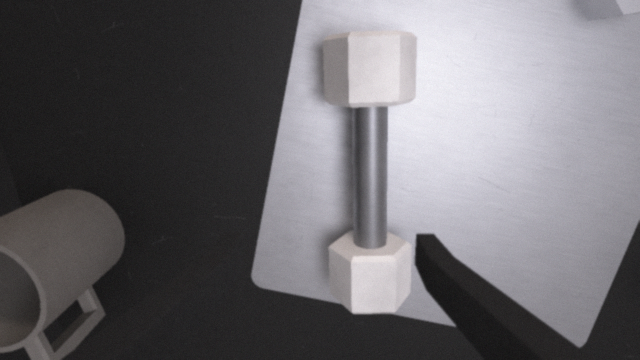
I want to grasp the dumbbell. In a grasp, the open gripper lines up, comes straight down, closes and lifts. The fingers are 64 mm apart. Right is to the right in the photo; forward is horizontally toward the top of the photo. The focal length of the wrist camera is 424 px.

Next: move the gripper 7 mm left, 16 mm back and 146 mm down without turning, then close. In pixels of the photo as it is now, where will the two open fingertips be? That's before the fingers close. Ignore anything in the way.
(274, 184) and (364, 184)

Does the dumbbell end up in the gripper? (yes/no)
no

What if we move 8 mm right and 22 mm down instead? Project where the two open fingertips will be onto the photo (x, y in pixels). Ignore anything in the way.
(272, 226) and (424, 227)

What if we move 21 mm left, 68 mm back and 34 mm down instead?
(219, 347) and (349, 348)
